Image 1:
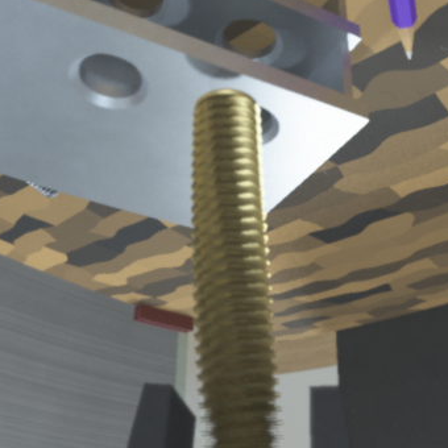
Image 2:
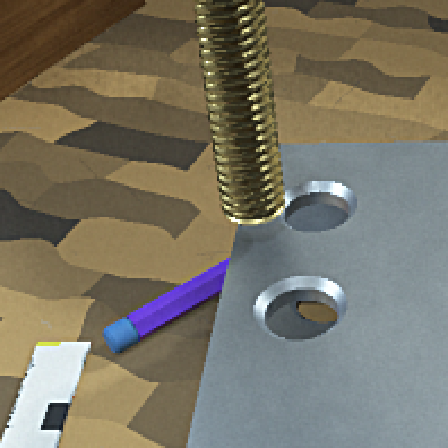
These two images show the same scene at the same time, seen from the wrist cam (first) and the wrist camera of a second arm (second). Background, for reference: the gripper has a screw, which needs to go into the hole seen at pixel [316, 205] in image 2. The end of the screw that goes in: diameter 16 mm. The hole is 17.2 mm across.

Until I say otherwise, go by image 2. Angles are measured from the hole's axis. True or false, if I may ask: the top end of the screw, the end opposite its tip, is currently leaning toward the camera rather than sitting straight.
False
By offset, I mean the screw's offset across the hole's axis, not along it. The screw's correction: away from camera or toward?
Away from the camera.
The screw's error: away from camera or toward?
Toward the camera.
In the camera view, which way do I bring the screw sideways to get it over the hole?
To the right
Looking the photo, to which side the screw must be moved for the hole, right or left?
Right
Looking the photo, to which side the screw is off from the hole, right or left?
Left
